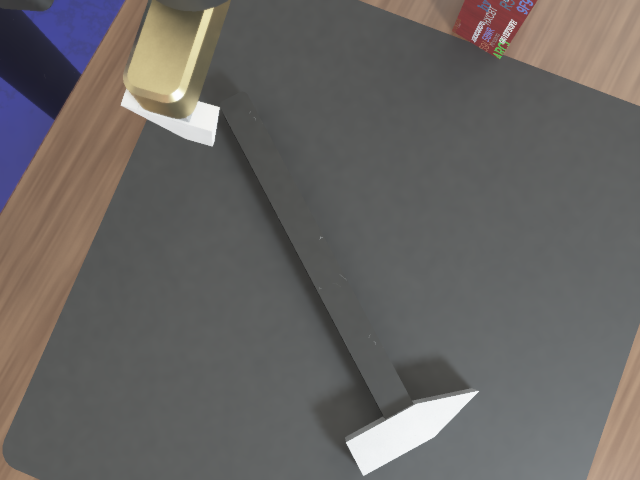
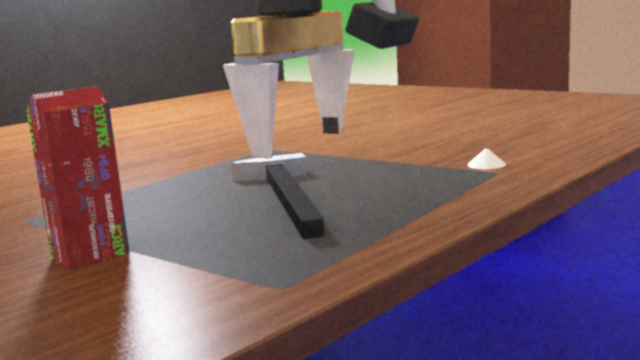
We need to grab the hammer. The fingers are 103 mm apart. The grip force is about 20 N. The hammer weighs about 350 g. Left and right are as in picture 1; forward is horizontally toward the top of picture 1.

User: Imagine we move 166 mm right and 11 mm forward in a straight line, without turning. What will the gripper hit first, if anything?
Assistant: The carton
